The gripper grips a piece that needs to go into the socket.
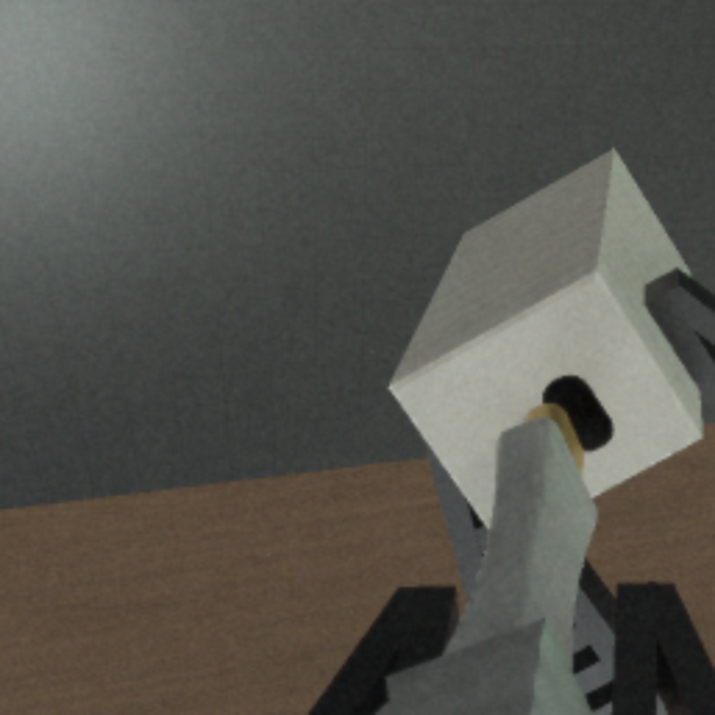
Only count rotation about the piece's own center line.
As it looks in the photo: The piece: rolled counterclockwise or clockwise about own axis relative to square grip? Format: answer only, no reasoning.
Counterclockwise

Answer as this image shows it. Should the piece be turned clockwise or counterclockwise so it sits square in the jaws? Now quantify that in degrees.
22° clockwise
